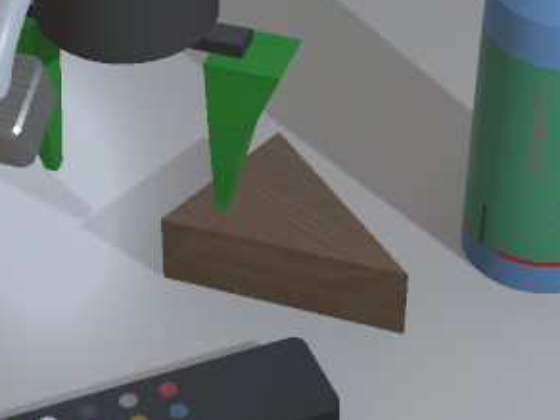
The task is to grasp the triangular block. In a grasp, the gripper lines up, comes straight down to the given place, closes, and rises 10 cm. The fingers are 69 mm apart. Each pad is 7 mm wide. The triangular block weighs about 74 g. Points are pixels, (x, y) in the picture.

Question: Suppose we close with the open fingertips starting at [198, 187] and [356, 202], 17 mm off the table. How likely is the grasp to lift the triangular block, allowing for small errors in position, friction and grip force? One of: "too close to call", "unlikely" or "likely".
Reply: too close to call
